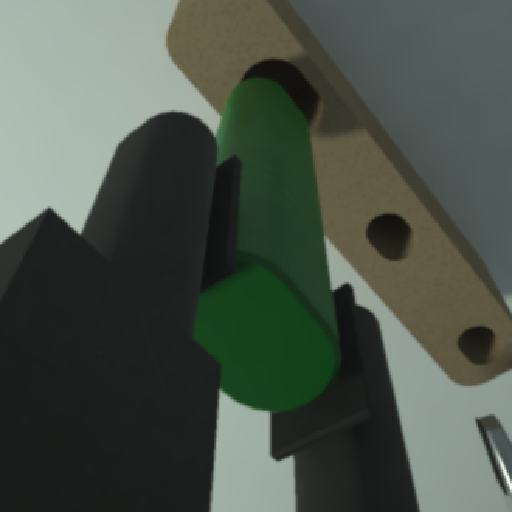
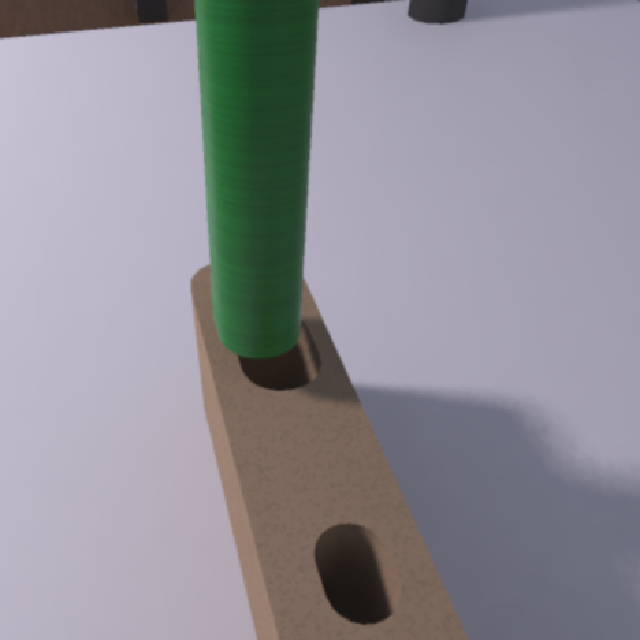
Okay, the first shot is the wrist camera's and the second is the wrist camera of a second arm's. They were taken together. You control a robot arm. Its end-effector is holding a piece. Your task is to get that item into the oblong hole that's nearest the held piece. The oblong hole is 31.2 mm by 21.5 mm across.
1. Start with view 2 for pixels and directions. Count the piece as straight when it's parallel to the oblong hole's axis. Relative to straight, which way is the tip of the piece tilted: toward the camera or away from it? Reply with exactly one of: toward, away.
toward

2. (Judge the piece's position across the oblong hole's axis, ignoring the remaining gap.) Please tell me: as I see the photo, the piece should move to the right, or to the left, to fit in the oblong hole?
To the right

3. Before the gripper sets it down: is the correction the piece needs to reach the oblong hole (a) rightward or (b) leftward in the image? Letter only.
a
